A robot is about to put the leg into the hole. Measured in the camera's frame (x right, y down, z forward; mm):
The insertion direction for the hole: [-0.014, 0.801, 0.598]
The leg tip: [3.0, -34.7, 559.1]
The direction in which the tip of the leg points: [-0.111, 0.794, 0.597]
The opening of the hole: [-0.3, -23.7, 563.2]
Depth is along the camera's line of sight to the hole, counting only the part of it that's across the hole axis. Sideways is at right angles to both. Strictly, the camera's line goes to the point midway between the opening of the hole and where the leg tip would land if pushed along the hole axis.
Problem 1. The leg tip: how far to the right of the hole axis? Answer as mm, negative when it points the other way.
3

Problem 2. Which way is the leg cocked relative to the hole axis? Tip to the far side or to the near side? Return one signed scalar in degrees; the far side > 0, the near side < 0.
0

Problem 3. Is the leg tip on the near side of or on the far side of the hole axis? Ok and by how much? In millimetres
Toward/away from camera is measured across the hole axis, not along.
far side, 3 mm

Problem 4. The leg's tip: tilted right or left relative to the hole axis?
left
